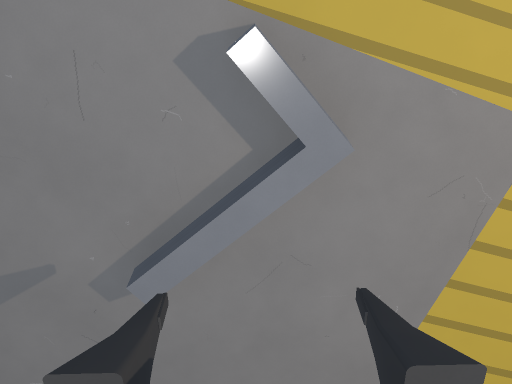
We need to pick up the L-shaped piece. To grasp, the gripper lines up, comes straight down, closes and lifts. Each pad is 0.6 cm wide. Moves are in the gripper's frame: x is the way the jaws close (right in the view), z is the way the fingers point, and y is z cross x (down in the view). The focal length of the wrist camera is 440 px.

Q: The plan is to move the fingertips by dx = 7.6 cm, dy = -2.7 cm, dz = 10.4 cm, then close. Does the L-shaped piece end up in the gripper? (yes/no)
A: no

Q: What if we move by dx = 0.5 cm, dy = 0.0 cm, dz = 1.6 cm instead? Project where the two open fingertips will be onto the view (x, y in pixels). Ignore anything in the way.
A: [187, 273] and [360, 269]

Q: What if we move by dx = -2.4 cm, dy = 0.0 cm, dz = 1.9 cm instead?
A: [121, 271] and [291, 266]
